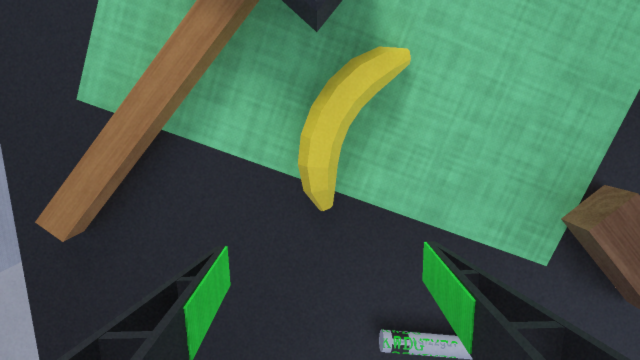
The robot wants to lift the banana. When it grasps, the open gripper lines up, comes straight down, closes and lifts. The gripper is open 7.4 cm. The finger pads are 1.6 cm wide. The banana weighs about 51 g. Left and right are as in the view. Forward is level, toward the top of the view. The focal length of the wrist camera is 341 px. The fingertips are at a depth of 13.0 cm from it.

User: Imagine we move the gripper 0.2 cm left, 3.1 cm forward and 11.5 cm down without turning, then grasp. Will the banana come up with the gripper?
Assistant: Yes.

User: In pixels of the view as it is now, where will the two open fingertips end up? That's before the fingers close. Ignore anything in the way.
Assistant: (265, 151) and (371, 148)

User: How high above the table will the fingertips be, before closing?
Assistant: 1.0 cm

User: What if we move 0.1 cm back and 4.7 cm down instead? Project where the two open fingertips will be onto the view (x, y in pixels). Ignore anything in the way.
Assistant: (252, 227) and (395, 223)

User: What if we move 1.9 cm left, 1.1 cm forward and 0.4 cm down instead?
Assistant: (180, 234) and (372, 230)

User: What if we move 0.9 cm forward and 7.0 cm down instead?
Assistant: (258, 197) and (387, 194)

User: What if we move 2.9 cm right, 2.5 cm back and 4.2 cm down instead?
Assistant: (308, 274) and (451, 270)

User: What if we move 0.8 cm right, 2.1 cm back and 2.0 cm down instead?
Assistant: (260, 290) and (424, 286)

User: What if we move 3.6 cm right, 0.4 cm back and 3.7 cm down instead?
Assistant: (321, 240) and (472, 237)

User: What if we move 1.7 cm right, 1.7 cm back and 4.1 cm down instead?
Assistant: (284, 261) and (428, 258)
